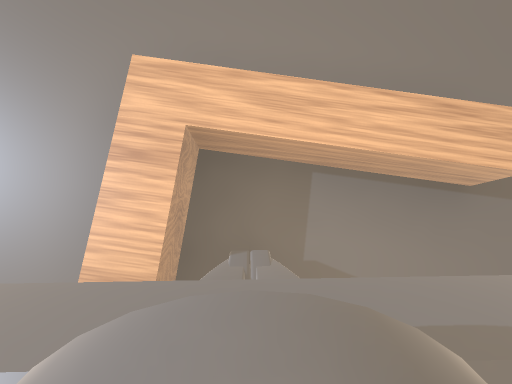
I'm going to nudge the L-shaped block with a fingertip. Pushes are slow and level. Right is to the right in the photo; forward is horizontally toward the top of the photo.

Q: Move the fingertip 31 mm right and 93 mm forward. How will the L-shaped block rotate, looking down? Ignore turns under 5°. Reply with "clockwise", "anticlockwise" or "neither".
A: anticlockwise
